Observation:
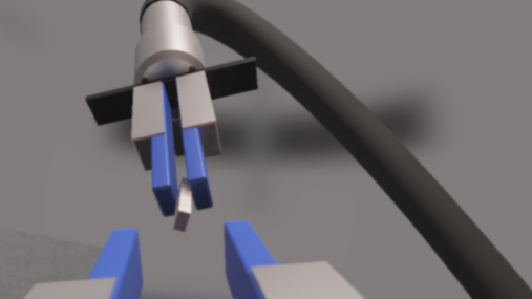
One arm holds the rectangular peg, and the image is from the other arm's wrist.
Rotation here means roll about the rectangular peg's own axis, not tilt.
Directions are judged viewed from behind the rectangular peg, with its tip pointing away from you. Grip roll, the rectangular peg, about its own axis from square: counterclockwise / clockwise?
Counterclockwise
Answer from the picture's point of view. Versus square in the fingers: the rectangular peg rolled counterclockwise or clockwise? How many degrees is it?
Clockwise, 29.2°
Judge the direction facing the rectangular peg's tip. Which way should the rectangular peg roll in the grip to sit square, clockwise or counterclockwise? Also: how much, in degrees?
Counterclockwise, 29.2°
